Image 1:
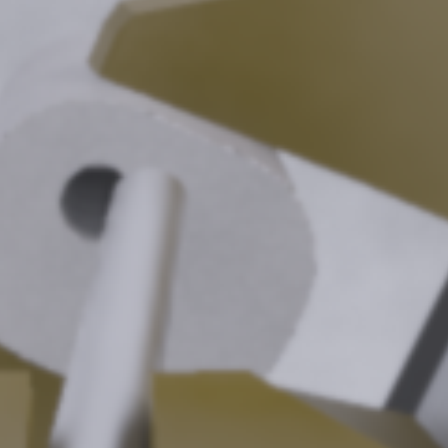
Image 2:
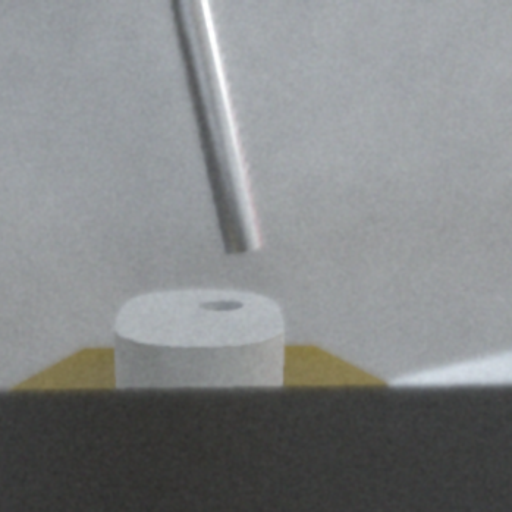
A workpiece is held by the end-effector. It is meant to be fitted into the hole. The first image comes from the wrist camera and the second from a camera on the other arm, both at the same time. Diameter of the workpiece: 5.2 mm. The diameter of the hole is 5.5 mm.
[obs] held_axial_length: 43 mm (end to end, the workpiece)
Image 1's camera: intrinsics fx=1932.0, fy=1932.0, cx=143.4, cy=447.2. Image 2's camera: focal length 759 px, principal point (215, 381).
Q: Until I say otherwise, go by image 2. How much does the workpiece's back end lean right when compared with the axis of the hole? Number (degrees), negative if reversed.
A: -13
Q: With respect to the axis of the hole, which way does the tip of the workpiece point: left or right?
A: right
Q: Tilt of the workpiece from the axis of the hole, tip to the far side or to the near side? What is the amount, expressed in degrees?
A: near side, 1 deg
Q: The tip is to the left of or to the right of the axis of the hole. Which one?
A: right
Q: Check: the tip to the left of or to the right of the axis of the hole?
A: right
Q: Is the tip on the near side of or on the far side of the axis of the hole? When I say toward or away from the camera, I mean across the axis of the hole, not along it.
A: near side
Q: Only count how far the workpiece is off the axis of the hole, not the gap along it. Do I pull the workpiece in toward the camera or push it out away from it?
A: Push it out away from the camera, 2.4 mm.
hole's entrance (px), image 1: (98, 204)
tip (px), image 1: (151, 204)
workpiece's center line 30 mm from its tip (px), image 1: (103, 434)
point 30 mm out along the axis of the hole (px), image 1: (102, 321)
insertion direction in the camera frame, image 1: [-0.03, -0.34, 0.94]
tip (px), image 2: (245, 248)
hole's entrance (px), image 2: (220, 304)
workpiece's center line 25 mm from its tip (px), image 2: (195, 26)
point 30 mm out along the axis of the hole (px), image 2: (221, 46)
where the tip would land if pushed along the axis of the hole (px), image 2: (244, 309)
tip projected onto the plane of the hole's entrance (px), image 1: (147, 181)
